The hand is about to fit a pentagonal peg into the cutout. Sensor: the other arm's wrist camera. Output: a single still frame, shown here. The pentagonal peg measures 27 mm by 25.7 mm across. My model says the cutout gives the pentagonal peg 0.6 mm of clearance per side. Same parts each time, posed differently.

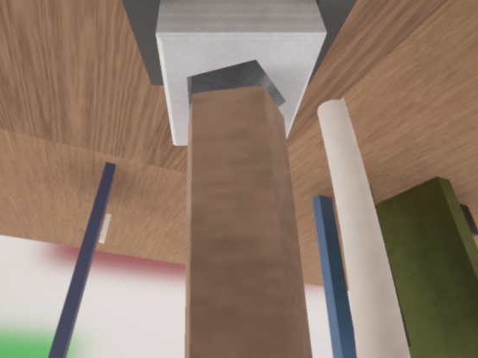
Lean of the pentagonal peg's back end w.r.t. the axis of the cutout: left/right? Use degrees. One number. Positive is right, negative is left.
-0.8
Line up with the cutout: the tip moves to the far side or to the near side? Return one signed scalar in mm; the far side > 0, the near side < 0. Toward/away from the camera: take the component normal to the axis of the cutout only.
0
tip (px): (232, 111)
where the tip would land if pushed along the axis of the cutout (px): (231, 100)

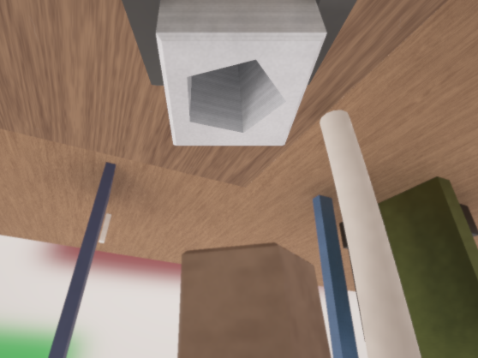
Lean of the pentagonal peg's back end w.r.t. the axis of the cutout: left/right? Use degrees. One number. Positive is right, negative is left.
0.0
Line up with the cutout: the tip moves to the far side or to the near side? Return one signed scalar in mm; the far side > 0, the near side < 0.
0
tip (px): (242, 261)
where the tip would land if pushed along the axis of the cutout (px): (232, 101)

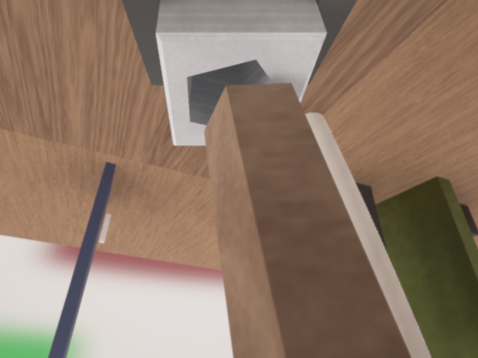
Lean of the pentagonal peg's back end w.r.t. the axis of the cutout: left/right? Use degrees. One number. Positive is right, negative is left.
+6.4
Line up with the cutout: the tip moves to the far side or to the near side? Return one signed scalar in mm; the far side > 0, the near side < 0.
-4
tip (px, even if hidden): (251, 115)
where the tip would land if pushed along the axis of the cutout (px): (250, 108)

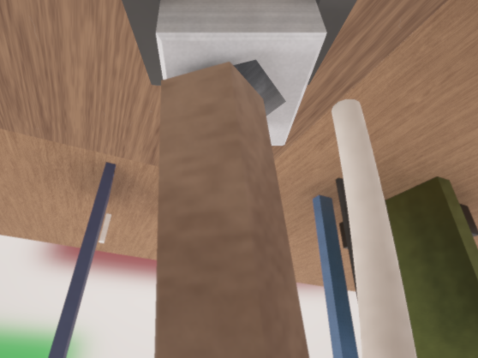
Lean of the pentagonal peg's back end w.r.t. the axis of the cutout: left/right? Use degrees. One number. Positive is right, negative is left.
+2.7
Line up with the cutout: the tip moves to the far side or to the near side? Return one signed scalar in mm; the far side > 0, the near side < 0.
+4
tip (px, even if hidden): (209, 98)
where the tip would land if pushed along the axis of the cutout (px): (209, 91)

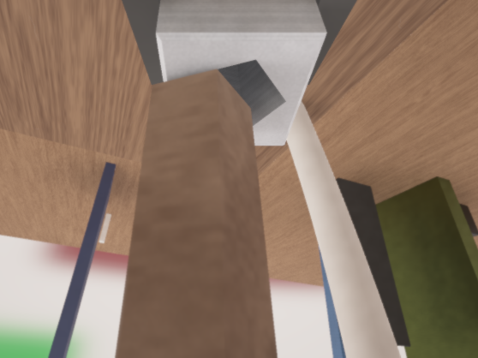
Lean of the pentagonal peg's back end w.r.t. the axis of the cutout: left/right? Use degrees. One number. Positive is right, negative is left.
0.0
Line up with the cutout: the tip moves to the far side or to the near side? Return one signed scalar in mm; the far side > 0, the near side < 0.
+1
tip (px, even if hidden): (198, 105)
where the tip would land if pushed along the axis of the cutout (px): (198, 101)

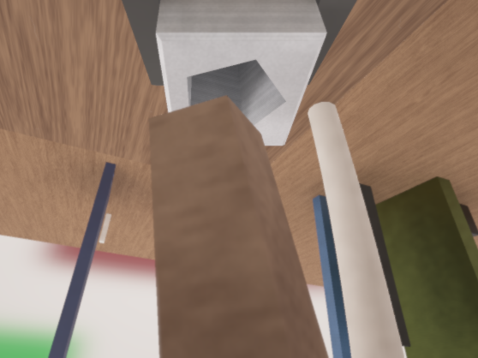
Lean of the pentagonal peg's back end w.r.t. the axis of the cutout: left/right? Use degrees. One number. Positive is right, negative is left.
+7.9
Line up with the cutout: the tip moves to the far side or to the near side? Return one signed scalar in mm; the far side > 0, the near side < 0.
+5
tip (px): (201, 135)
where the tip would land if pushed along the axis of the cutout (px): (202, 88)

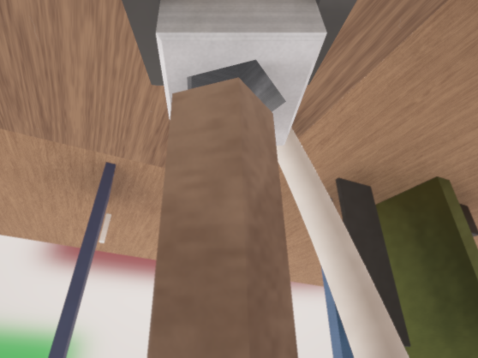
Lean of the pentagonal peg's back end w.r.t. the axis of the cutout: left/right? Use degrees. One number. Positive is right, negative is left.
-1.6
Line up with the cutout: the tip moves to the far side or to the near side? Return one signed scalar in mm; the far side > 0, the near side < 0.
+1
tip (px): (219, 111)
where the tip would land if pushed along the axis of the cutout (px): (219, 100)

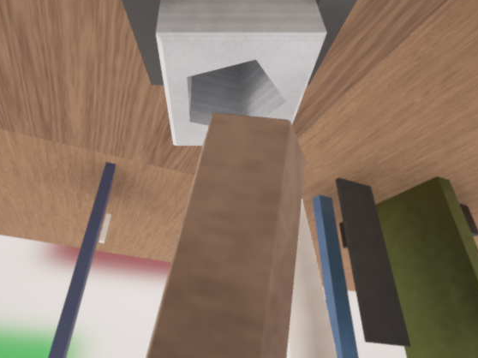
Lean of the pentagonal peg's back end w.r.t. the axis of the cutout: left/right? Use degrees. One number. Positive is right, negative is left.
-13.8
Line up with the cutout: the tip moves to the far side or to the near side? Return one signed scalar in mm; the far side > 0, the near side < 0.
0
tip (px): (251, 141)
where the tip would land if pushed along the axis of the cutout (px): (247, 99)
